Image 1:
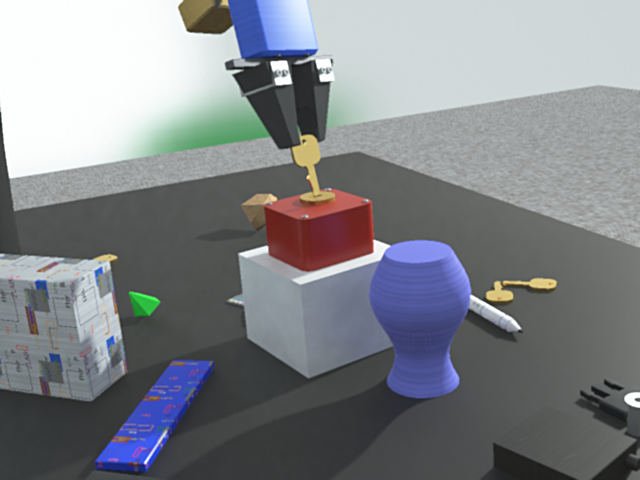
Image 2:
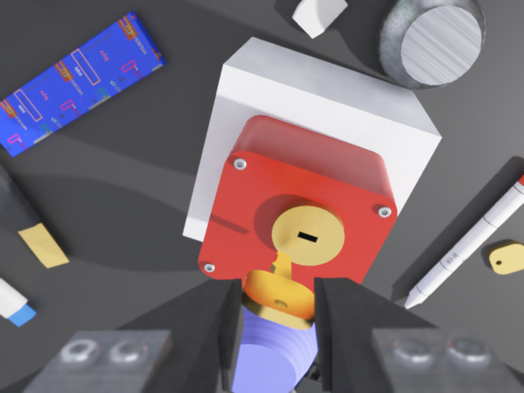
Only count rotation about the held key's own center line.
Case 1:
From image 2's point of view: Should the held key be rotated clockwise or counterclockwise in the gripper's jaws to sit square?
Counterclockwise
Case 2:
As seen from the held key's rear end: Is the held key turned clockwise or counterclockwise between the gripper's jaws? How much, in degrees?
Clockwise, 22.1°
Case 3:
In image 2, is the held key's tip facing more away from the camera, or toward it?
Away
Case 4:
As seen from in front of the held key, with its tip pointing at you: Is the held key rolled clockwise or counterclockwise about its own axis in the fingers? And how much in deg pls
Counterclockwise, 22.1°
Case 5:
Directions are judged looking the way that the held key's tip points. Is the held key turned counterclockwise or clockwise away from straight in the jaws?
Clockwise
